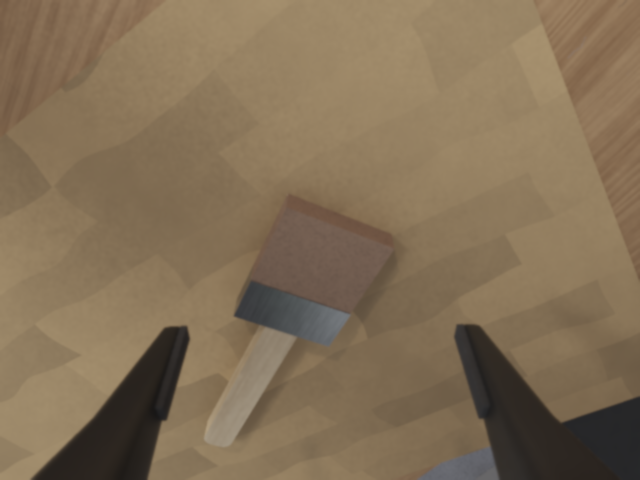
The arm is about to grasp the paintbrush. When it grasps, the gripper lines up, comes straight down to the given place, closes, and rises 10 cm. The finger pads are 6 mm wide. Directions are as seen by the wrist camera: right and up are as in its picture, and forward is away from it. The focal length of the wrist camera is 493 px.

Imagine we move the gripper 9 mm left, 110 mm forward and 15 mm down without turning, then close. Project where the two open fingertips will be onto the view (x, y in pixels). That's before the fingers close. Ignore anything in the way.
[227, 321] and [381, 320]

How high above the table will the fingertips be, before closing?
8 mm

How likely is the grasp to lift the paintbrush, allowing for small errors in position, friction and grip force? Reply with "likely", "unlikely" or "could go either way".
likely

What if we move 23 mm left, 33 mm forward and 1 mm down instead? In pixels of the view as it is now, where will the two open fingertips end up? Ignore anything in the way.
[151, 318] and [369, 316]

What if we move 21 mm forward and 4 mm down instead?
[205, 332] and [438, 331]

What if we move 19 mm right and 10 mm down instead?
[250, 364] and [515, 362]

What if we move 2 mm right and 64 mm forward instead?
[233, 304] and [419, 302]

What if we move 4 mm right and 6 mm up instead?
[202, 313] and [468, 311]

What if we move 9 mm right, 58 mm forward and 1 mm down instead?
[246, 309] and [438, 308]

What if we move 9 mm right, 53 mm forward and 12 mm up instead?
[245, 278] and [442, 277]
